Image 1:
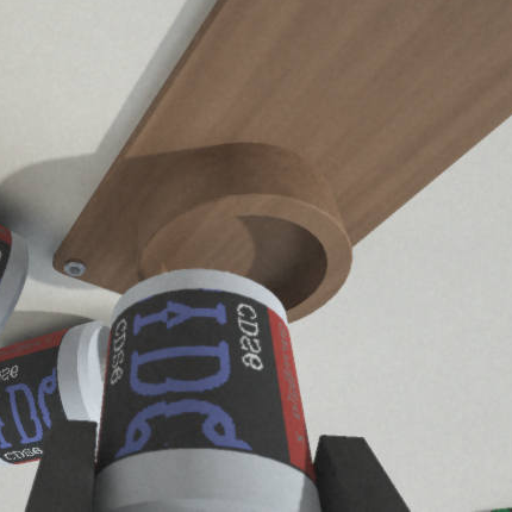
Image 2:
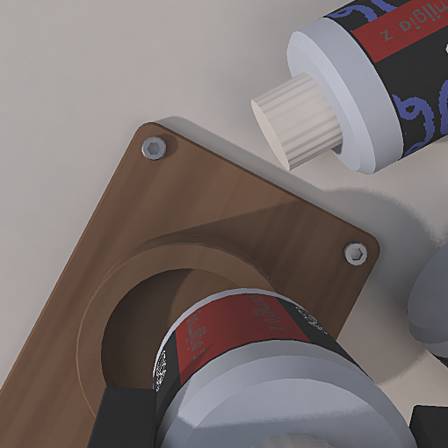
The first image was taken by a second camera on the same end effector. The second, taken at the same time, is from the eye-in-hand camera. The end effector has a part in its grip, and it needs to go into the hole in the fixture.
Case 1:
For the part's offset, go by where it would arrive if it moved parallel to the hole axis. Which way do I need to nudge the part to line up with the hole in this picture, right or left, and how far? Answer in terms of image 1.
Right, 10.0 mm
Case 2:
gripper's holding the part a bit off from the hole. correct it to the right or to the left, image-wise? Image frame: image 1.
to the right
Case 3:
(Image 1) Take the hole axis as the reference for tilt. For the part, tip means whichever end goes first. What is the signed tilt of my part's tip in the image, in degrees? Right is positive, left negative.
2°
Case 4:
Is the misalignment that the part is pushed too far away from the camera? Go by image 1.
No
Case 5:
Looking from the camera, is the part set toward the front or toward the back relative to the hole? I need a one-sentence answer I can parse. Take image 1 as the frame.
It is set toward the front.
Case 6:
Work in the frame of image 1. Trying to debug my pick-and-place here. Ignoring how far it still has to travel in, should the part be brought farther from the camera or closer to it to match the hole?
Farther
